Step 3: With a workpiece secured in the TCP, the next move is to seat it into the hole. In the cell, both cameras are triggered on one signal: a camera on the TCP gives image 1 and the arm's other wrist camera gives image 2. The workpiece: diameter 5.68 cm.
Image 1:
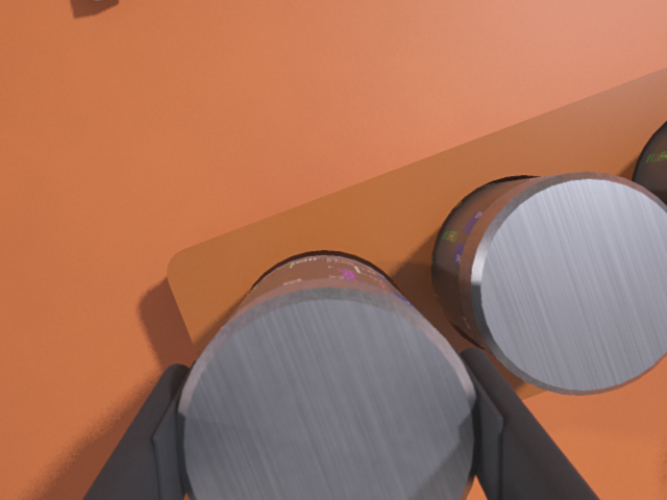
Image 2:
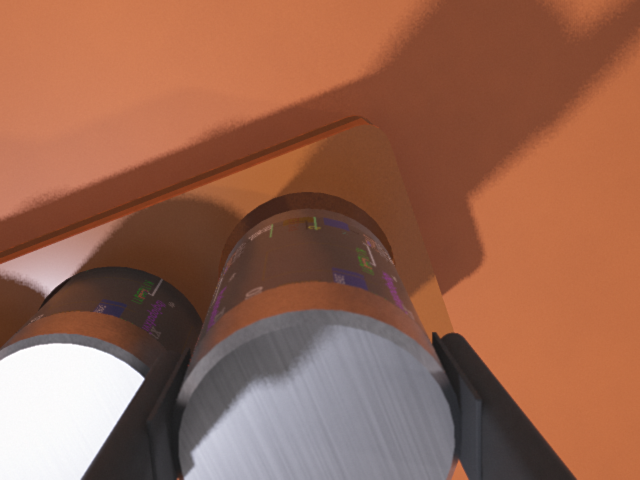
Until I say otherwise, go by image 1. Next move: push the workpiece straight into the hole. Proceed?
Yes. It's lined up and straight, so slide it straight in.
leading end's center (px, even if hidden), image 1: (324, 345)
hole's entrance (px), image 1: (324, 341)
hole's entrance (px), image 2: (307, 279)
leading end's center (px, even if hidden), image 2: (309, 293)
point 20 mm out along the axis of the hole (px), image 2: (309, 302)
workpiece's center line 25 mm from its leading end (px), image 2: (310, 326)
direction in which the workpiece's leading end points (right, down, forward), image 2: [-0.03, -0.29, 0.96]
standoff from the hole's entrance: 10.4 mm
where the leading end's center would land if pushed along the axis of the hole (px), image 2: (308, 281)
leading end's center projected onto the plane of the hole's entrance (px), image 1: (324, 338)
